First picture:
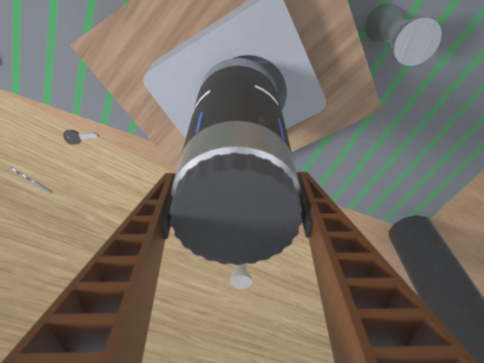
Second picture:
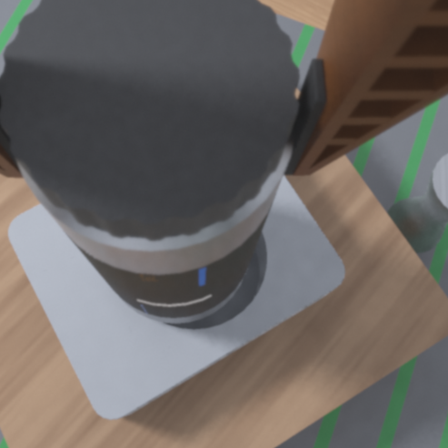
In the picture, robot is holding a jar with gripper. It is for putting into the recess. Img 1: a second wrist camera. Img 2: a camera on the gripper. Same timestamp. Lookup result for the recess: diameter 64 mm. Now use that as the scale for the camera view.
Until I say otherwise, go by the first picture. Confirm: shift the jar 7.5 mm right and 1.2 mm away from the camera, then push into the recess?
Yes. It's already straight, so go ahead.
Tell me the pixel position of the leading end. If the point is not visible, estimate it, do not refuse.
(238, 97)
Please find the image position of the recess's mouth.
(247, 95)
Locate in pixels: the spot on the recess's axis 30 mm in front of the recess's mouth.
(248, 111)
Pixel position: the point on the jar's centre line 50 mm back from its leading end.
(237, 126)
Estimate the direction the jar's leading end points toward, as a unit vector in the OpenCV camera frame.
[0.00, -0.61, 0.80]
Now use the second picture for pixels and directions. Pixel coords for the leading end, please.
(176, 250)
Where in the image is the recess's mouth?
(193, 254)
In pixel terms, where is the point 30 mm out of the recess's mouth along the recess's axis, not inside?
(194, 237)
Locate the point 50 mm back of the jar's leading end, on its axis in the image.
(170, 216)
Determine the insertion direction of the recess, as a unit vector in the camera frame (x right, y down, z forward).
[-0.01, 0.31, 0.95]
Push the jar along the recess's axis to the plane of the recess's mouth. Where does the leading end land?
(176, 253)
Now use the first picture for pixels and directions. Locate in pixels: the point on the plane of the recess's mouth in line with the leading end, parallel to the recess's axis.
(238, 95)
